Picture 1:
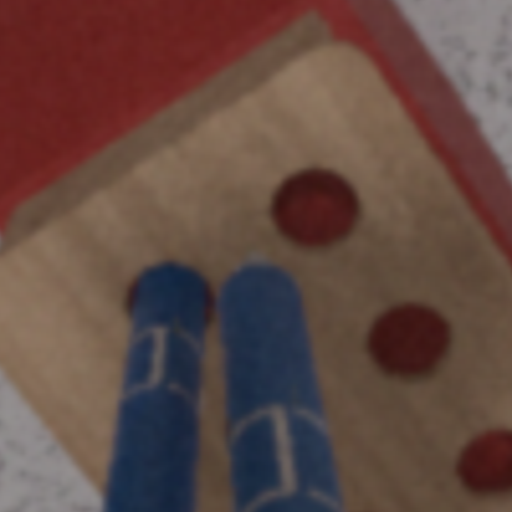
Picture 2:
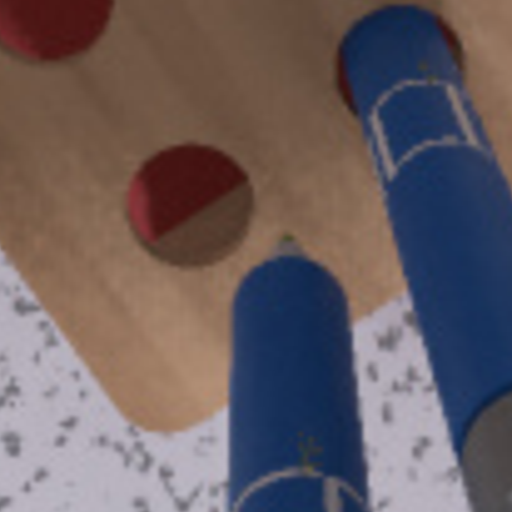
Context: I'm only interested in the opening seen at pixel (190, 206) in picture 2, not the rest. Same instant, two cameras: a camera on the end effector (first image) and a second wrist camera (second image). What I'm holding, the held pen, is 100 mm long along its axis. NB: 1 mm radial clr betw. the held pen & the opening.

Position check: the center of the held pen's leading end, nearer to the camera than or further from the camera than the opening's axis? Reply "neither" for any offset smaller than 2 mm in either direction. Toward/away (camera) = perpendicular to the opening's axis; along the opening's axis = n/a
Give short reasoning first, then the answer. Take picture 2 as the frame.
Picture 2: leading end at (286, 239), opening at (190, 206)
Picture 1: leading end at (252, 250), opening at (315, 211)
Let g be the gap along the axis, d the offset away from picture 2's camera, and s the offset to the right in picture 2
s ≈ 6.4 mm
In picture 2 it looks 2.4 mm out along the axis: 0.33 g + 0.94 d - 0.05 s = 2.4
In picture 1 it looks 3.0 mm out along the axis: 0.32 g - 0.95 d - 0.04 s = 3.0
Solving: g = 9.2 mm, d = -0.3 mm
=> neither
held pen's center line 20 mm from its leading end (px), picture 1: (263, 330)
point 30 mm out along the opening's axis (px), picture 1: (330, 323)
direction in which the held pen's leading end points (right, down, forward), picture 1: [-0.03, -0.20, 0.98]
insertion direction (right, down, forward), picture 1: [0.01, -0.20, 0.98]
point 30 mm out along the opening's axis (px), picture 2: (197, 377)
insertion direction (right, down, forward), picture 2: [0.01, -0.20, 0.98]
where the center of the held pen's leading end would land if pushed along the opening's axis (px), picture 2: (280, 194)
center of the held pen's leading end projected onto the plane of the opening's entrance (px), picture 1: (252, 219)
